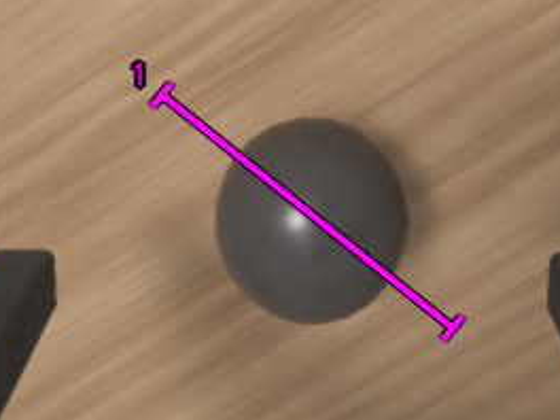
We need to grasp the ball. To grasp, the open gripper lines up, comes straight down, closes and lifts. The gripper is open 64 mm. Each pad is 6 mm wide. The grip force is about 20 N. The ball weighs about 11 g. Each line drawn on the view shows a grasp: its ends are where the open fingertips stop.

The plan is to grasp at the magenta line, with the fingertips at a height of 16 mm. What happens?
It's held firmly, and lifts cleanly.
